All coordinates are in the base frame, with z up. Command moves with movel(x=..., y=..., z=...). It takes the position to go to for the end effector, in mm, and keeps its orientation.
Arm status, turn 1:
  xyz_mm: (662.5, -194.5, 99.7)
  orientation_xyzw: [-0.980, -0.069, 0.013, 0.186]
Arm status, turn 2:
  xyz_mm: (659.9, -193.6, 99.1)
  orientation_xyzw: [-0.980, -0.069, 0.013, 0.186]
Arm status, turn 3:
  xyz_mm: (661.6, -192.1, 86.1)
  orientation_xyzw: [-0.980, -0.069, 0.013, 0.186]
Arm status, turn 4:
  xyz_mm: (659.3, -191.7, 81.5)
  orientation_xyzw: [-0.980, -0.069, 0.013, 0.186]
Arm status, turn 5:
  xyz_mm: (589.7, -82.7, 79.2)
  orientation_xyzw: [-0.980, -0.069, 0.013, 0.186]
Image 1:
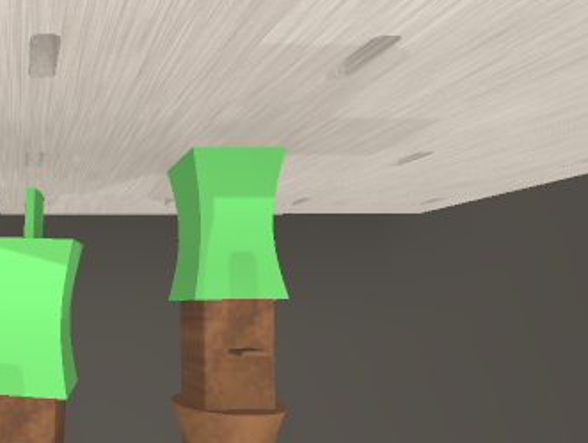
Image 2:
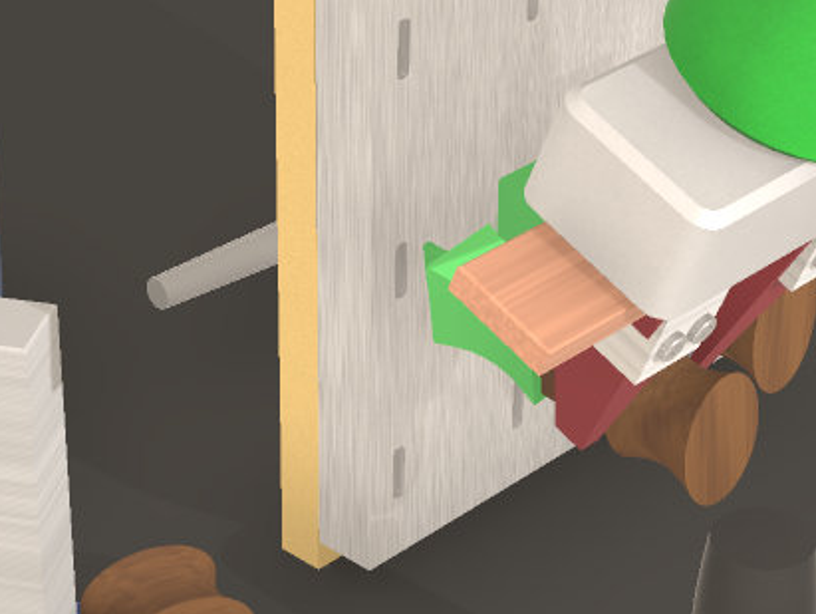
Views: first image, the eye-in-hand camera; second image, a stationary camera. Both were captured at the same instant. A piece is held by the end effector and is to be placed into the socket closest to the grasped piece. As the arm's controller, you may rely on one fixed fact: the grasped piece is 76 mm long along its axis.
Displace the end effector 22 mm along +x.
movel(x=611.7, y=-82.7, z=79.2)
